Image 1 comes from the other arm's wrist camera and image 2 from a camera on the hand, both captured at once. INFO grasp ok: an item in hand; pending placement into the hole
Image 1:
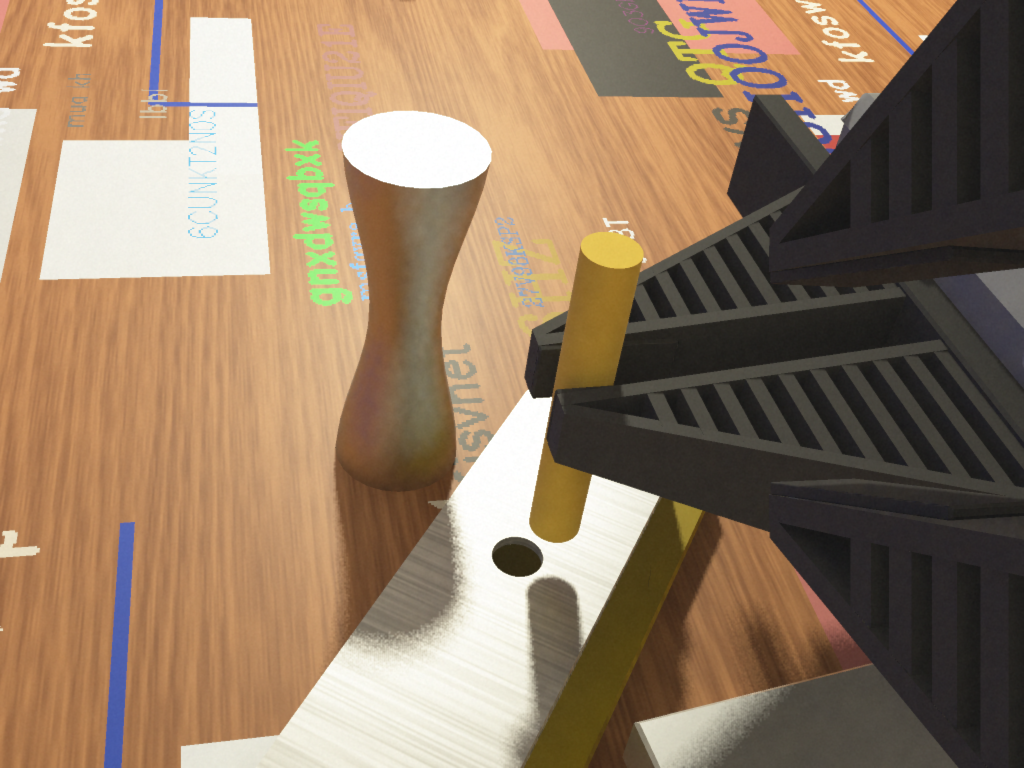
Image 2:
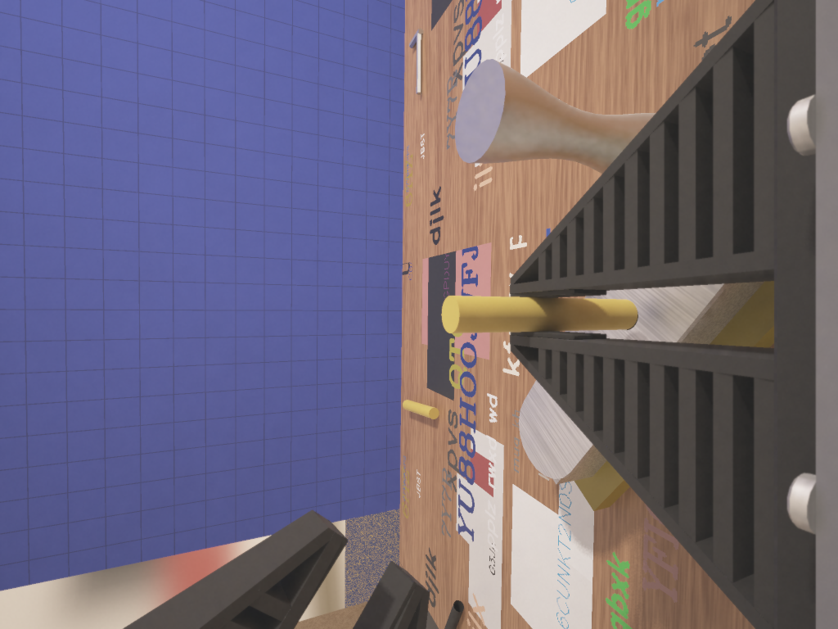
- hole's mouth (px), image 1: (517, 556)
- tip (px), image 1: (554, 523)
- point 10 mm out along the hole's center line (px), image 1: (525, 513)
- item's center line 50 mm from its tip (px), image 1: (611, 254)
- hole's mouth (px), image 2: (625, 315)
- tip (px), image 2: (624, 314)
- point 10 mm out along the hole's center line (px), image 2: (598, 315)
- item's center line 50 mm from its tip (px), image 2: (453, 314)
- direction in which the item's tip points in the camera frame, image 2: [0.92, 0.00, 0.40]
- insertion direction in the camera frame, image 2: [0.92, 0.00, 0.40]
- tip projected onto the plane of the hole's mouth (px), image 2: (641, 314)
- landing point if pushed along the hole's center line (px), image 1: (548, 551)
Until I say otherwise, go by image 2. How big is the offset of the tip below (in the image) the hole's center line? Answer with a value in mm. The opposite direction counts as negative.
-0.4
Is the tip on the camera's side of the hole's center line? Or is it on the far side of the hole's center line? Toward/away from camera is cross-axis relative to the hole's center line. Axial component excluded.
camera's side
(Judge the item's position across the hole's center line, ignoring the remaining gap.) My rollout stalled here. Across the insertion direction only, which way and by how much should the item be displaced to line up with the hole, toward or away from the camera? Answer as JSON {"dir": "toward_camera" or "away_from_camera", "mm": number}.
{"dir": "away_from_camera", "mm": 5.1}
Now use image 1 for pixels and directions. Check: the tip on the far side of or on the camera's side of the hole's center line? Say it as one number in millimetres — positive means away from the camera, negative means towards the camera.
2.3
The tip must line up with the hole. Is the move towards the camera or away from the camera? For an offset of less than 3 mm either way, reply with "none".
none
